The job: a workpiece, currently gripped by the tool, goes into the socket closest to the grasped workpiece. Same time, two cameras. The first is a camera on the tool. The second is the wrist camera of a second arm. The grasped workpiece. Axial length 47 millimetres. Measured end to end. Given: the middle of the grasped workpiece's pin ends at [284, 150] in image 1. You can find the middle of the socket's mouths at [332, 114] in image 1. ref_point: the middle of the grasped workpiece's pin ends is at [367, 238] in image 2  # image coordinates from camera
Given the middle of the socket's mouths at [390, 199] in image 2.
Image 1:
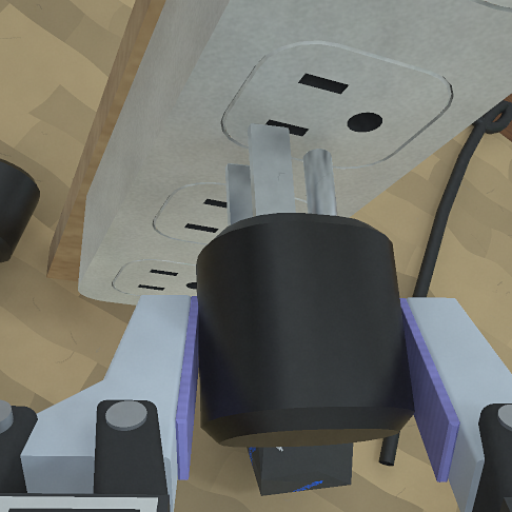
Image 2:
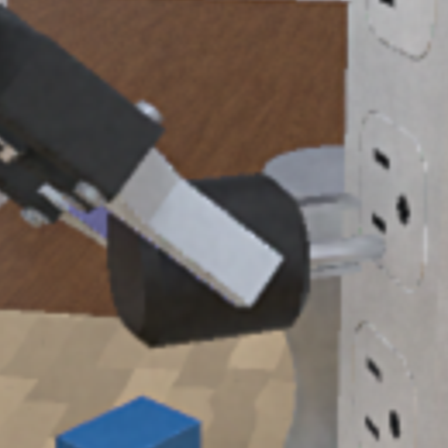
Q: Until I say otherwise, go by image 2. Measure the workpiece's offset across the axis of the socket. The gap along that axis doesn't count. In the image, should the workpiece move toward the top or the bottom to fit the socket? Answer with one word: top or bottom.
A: top
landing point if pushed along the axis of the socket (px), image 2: [380, 237]
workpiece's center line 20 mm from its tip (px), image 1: [293, 262]
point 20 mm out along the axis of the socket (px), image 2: [287, 209]
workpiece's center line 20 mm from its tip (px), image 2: [268, 250]
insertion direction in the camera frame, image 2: [0.95, -0.08, 0.29]
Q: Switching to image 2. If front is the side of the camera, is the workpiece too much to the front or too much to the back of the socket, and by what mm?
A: Too much to the back, 7.2 mm.
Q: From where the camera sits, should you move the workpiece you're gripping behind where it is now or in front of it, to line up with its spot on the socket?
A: In front
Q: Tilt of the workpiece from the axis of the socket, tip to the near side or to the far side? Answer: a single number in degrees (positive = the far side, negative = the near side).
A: 3
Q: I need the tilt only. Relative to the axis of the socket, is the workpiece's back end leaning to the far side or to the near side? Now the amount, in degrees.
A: 3° to the near side
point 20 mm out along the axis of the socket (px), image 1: [338, 229]
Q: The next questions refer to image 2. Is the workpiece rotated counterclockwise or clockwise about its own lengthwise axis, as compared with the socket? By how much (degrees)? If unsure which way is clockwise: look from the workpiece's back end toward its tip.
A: 5° counterclockwise
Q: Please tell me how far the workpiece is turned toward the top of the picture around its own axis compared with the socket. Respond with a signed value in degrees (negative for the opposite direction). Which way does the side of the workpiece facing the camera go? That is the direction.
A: 5
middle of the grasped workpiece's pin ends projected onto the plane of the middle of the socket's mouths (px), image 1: [284, 136]
